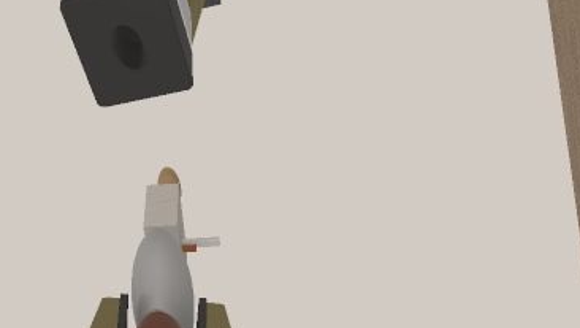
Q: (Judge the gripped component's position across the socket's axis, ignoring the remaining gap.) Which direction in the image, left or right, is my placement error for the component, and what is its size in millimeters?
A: Right, 7 mm

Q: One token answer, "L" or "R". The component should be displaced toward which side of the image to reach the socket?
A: L

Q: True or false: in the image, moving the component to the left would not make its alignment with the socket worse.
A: True

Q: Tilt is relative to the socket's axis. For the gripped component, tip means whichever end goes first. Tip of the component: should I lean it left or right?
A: Left.

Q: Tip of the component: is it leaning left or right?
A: Right.

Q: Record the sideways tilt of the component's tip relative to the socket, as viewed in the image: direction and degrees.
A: Right, 2°

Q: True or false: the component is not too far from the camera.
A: False

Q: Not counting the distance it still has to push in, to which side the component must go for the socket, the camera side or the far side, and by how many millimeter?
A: To the camera side, 7 mm.

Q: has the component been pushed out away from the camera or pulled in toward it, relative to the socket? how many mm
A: pushed out away from the camera, 7 mm

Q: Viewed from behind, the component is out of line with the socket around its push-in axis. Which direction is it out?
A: Clockwise

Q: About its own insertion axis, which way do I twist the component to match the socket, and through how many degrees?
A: Counterclockwise, through 9 degrees.

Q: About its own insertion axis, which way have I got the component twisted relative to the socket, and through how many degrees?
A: Clockwise, through 9 degrees.

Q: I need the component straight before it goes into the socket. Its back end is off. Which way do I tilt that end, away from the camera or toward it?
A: Away from the camera.
